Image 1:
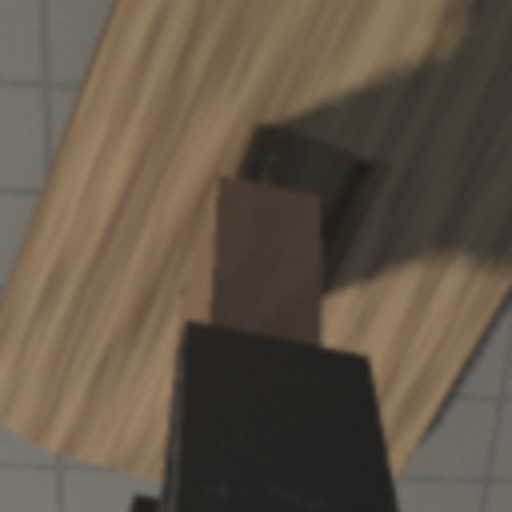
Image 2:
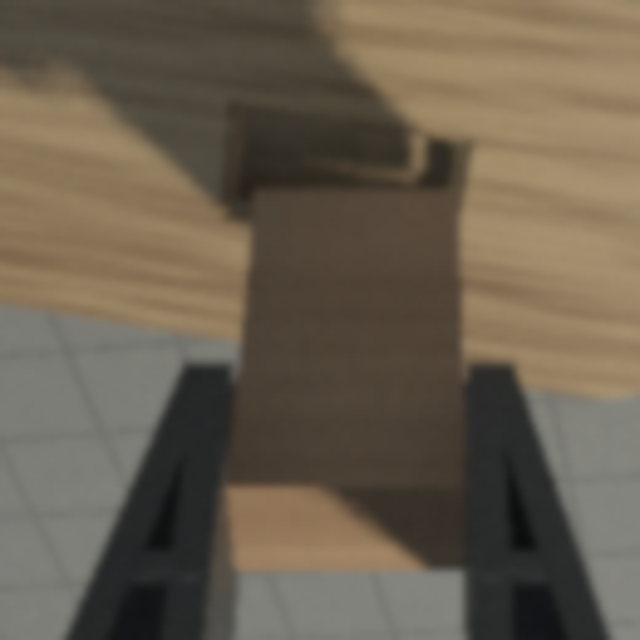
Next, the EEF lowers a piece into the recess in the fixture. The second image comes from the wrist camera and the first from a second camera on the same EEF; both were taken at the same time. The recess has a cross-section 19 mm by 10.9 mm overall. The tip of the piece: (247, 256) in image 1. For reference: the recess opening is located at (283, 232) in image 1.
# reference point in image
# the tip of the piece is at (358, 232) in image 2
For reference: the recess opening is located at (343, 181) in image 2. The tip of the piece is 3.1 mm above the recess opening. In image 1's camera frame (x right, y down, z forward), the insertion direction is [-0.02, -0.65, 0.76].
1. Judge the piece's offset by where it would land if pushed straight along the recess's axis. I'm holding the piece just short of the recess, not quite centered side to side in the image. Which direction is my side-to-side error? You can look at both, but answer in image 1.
Leftward.
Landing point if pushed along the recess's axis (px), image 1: (247, 238)
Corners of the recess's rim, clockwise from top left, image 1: (268, 136), (372, 172), (298, 320), (198, 288)
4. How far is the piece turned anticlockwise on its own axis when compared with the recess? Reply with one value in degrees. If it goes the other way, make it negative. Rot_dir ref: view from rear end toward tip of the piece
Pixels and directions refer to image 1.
7
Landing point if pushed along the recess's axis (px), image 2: (362, 210)
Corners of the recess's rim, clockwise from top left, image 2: (242, 115), (456, 150), (439, 243), (235, 210)
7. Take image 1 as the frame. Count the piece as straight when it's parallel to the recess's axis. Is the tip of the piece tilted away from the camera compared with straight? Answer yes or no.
no
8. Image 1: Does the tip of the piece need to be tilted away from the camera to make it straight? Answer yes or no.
yes
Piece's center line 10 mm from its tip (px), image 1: (244, 325)
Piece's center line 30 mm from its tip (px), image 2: (349, 476)
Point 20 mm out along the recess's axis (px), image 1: (286, 356)
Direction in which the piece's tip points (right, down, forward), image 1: [0.00, -0.72, 0.70]
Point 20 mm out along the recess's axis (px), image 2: (314, 331)
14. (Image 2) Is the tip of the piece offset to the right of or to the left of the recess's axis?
Right
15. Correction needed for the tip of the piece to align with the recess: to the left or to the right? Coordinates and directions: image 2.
Left
